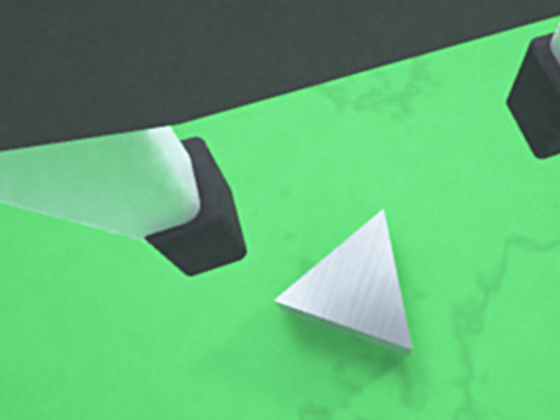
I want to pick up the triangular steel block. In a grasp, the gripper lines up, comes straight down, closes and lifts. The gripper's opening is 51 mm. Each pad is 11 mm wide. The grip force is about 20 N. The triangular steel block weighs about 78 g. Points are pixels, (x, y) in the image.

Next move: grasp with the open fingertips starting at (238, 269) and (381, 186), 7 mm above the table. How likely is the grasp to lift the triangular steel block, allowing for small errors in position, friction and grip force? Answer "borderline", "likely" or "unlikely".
unlikely
